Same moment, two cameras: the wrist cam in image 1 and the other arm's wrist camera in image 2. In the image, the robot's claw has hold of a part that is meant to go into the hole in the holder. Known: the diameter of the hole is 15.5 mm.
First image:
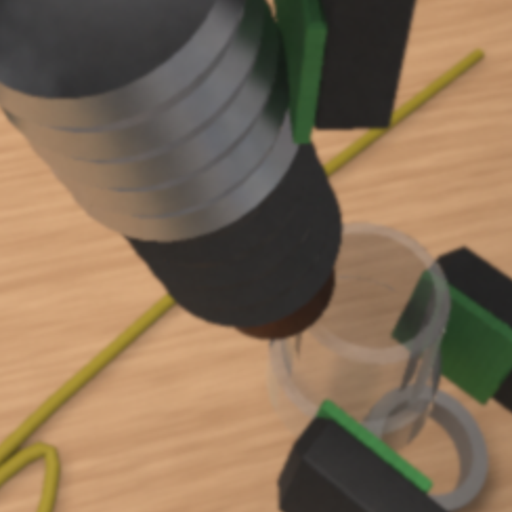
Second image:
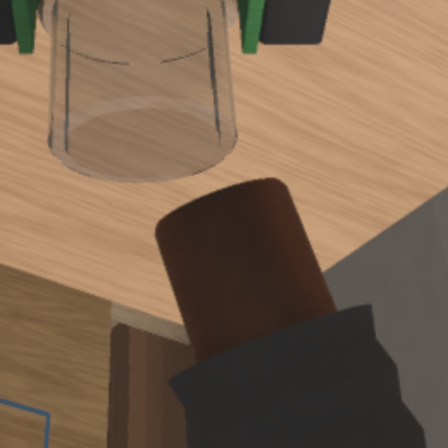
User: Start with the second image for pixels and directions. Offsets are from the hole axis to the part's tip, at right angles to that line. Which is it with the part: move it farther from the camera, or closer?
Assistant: Move it closer to the camera, 9 mm.
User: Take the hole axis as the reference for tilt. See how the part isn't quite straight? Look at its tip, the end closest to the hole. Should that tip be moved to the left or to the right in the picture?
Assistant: Right
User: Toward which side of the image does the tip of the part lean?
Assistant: Left
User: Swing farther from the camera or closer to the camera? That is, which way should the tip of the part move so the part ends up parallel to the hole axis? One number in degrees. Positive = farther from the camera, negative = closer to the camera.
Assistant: +9.4
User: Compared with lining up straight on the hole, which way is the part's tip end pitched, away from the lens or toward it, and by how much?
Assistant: Toward the lens, 9.4°
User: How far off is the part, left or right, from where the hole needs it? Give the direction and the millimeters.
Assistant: 7 mm right
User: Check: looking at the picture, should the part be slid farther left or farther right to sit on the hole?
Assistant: Farther left
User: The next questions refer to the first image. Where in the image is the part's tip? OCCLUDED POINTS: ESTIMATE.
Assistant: [274, 280]
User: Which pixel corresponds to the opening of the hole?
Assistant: [369, 288]
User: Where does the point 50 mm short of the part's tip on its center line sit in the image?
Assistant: [142, 62]
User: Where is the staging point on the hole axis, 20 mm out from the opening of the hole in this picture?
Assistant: [391, 191]
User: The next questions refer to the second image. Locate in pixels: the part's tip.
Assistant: [218, 205]
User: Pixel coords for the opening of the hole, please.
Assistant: [142, 145]
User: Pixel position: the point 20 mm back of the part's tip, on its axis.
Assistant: [292, 406]
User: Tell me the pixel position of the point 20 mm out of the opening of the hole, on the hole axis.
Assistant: [149, 356]
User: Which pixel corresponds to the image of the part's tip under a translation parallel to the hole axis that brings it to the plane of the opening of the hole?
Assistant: [216, 178]
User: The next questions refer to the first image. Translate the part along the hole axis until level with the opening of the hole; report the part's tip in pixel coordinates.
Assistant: [272, 293]
